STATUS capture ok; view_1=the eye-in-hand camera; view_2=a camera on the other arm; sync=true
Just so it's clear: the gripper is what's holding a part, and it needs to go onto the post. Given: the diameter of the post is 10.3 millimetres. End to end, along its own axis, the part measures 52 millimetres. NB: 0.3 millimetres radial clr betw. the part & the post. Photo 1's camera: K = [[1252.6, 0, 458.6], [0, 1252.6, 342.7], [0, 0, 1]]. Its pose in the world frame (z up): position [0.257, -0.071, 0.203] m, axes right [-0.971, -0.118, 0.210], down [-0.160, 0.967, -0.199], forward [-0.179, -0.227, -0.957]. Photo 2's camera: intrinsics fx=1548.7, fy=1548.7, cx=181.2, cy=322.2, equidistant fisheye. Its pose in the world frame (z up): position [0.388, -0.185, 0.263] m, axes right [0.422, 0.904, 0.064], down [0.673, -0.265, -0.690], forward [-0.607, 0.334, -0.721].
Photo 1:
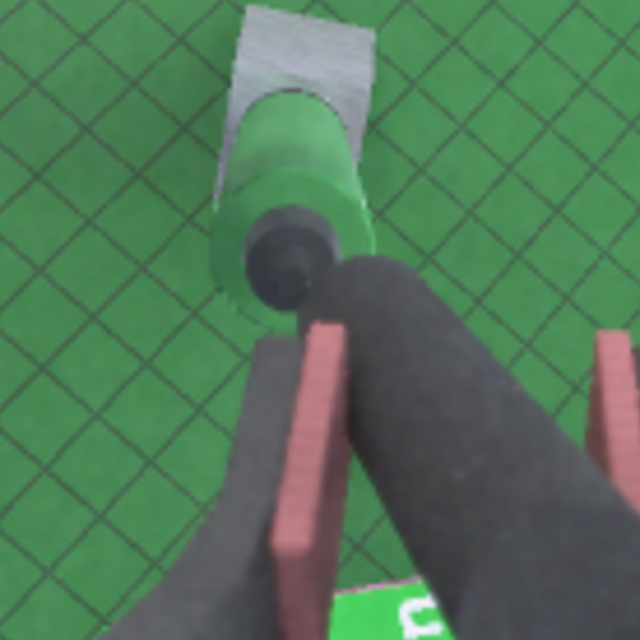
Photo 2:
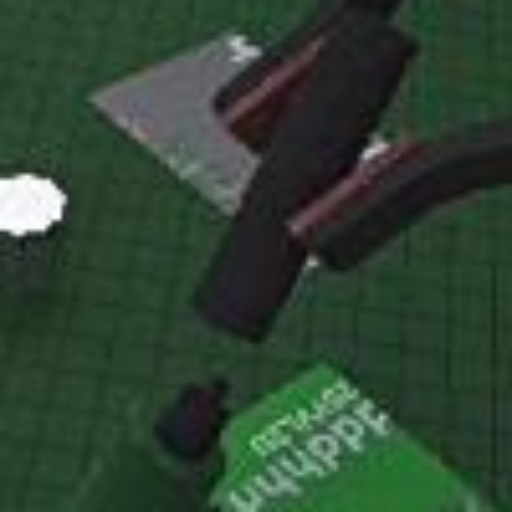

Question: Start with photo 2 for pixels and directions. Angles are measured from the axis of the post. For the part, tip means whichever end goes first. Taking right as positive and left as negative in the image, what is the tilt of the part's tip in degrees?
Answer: 7°

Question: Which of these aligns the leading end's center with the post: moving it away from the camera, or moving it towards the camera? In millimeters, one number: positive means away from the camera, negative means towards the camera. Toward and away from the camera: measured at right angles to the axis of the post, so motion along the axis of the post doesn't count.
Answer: -5.2

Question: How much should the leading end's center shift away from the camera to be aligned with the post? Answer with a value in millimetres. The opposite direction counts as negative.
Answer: -5.2

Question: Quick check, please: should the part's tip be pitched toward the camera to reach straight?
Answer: No

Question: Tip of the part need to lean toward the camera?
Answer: No

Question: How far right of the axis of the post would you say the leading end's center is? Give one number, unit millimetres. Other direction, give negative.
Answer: -4.8

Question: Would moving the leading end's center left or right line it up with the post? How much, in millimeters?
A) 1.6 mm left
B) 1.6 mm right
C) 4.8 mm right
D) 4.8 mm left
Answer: C

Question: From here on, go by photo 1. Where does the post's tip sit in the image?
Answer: (292, 282)

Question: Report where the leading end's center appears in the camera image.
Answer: (366, 321)

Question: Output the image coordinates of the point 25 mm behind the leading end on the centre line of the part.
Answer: (439, 425)

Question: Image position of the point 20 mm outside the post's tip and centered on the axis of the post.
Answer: (292, 343)

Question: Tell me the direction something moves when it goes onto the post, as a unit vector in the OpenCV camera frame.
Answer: [-0.13, -0.30, 0.95]

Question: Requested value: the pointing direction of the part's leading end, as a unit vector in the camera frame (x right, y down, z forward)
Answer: [-0.29, -0.33, 0.90]

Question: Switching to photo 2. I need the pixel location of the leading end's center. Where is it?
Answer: (227, 319)

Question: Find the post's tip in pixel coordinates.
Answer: (221, 382)

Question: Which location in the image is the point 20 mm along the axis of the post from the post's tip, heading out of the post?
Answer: (289, 286)

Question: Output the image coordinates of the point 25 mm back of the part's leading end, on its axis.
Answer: (299, 180)

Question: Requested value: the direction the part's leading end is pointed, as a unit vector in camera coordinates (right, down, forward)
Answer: [-0.42, 0.84, 0.35]

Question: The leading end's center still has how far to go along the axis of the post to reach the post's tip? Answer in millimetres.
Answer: 6.8 mm

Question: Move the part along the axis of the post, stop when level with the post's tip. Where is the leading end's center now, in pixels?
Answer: (205, 351)

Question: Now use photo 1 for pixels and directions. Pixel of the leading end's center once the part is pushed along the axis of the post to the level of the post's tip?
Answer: (362, 301)

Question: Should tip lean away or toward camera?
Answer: away

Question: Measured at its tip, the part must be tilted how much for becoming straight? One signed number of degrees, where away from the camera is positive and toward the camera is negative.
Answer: +3°
